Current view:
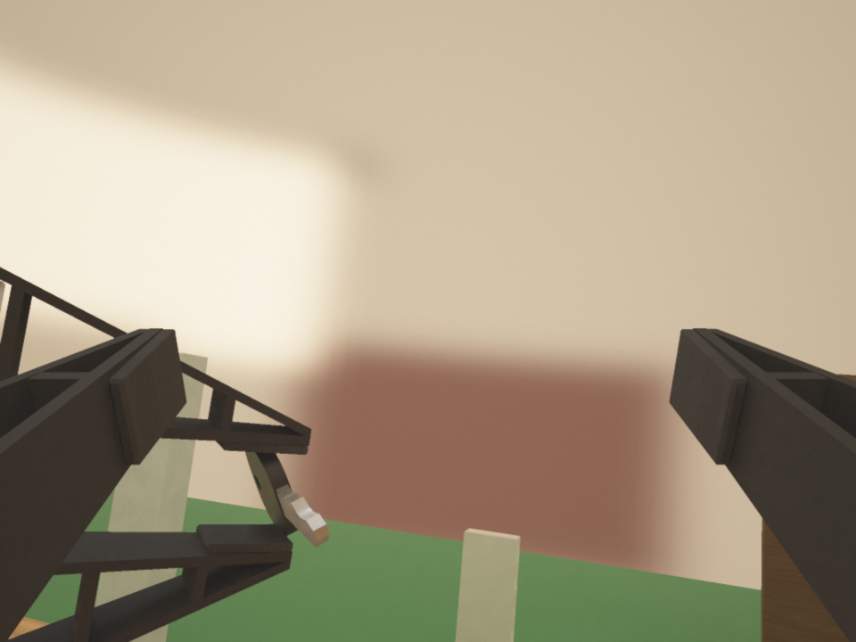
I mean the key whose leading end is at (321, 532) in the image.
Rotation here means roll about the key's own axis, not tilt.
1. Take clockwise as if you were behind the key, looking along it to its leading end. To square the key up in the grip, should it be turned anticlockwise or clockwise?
Anticlockwise
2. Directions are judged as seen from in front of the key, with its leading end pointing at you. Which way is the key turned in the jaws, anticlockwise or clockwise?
Anticlockwise
